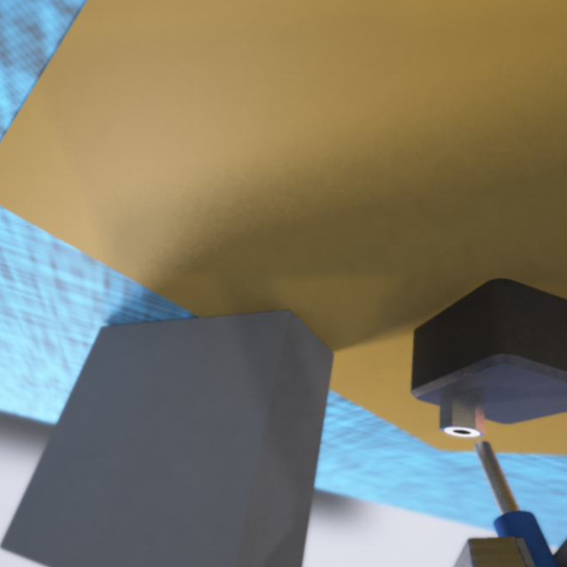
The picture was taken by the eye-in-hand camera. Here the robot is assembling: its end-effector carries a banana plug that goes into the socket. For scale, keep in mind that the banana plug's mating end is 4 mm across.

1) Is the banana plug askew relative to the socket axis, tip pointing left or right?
Left

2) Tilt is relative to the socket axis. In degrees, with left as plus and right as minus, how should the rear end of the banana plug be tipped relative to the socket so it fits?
+18°

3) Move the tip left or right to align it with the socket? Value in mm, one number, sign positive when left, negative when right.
4.3

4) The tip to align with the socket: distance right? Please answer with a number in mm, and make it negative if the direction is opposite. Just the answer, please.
-4.3

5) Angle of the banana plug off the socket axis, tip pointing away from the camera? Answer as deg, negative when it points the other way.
19

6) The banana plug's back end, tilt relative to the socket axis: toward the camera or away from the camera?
Toward
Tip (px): (481, 443)
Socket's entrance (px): (461, 431)
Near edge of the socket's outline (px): (461, 429)
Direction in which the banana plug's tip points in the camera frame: [-0.02, -0.59, 0.81]
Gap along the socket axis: 2.1 mm
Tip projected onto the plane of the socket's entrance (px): (480, 434)
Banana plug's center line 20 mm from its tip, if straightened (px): (484, 537)
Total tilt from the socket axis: 26°
